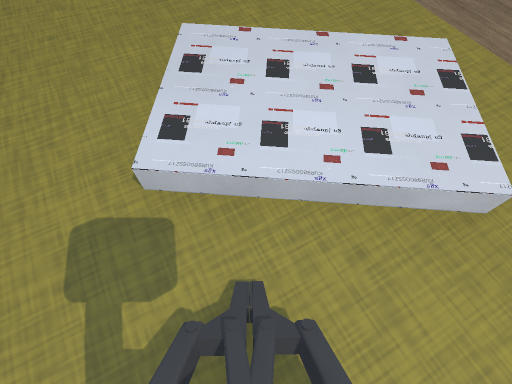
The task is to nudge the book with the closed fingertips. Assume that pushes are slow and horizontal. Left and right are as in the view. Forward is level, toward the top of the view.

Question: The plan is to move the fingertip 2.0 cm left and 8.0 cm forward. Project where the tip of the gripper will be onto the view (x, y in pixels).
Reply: (217, 150)

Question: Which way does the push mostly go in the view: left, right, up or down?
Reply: up

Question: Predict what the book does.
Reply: It slides, and turns clockwise by about 15° (seen from above).
